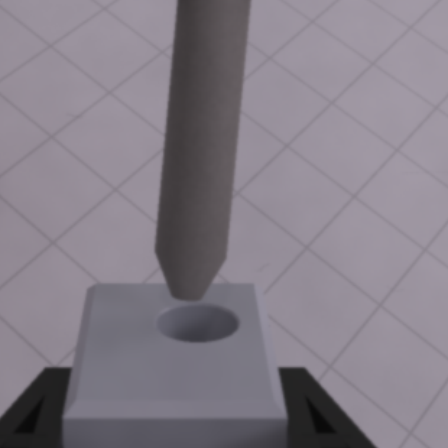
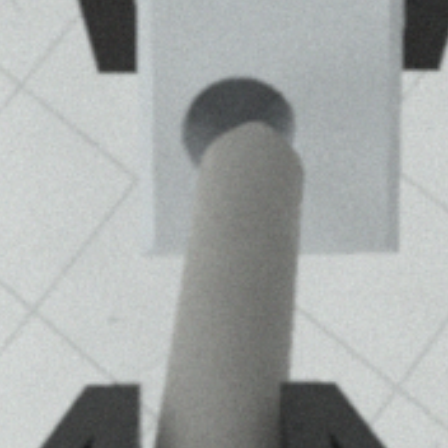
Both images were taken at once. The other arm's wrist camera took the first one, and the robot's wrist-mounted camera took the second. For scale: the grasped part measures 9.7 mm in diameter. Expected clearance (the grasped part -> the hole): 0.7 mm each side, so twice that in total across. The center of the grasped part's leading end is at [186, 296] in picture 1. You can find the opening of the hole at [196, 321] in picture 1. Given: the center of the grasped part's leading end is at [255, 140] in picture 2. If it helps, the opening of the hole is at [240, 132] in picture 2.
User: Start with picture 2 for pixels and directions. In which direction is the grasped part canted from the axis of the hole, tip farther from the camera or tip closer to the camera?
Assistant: Closer

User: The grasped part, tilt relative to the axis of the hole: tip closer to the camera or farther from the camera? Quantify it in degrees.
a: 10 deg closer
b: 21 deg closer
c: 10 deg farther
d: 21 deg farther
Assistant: a

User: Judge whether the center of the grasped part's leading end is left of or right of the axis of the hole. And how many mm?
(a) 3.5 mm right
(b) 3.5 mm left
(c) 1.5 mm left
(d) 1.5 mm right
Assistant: d
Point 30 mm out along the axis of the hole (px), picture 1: [198, 107]
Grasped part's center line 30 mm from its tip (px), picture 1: [207, 73]
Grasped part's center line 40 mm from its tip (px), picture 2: [223, 416]
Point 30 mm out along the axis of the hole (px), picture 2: [248, 264]
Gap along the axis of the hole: 3.9 mm
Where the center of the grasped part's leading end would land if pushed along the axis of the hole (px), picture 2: [254, 125]
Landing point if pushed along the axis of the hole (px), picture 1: [186, 323]
